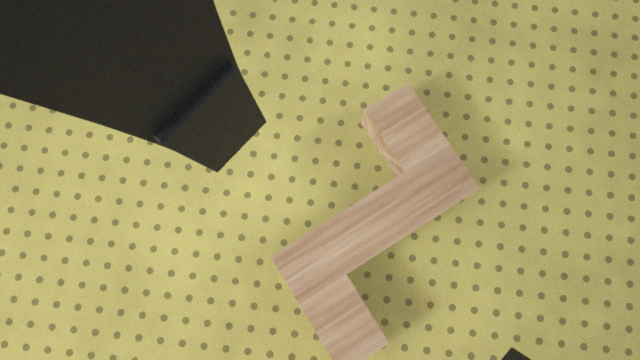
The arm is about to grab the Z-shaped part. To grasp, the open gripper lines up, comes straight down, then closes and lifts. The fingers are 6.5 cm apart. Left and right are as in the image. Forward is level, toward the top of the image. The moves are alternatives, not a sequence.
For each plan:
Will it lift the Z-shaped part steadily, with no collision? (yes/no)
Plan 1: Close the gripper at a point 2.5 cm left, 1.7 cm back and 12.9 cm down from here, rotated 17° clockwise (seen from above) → no
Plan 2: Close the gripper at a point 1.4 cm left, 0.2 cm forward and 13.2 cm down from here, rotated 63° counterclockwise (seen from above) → no
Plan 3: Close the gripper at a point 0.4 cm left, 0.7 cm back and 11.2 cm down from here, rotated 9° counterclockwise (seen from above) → no
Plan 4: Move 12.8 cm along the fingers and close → yes
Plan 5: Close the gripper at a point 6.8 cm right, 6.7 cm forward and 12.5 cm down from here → no
